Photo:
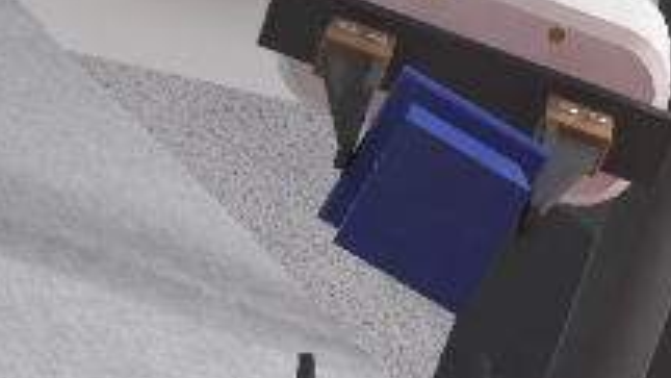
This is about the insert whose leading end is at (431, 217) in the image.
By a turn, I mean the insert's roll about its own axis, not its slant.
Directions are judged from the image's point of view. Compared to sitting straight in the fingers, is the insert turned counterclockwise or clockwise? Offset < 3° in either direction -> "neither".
Clockwise

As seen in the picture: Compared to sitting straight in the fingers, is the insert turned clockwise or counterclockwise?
Clockwise

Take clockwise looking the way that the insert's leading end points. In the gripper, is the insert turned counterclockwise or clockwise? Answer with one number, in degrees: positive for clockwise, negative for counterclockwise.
-10

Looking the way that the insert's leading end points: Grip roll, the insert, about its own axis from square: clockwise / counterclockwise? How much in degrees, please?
Counterclockwise, 10°
